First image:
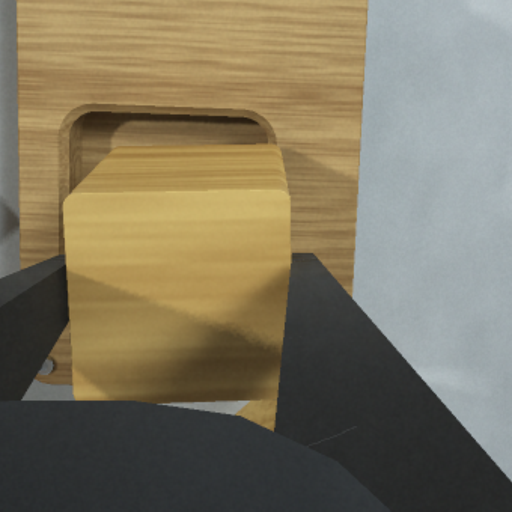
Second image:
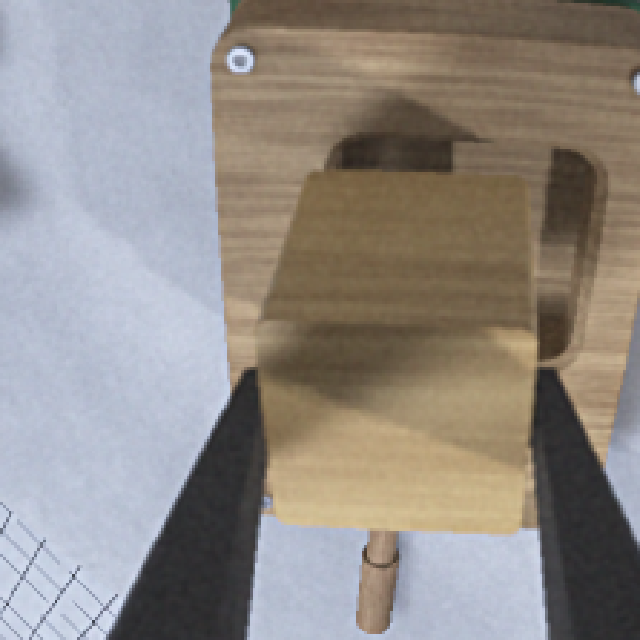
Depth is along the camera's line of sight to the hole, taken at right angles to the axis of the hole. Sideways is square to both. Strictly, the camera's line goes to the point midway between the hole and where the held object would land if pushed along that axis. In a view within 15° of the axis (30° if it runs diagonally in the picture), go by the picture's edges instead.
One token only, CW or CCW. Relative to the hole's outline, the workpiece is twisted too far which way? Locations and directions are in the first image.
CCW

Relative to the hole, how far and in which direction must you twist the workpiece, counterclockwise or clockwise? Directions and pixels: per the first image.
Twist it 3° clockwise.

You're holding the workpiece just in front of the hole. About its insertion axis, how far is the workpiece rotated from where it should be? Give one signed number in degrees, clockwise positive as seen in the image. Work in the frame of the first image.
-3°

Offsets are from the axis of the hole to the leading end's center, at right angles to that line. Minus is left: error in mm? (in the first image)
7.8 mm

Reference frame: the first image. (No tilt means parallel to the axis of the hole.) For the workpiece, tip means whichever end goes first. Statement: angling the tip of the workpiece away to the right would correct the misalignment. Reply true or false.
true

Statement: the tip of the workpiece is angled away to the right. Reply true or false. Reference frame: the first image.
false

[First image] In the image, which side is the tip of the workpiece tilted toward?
Left
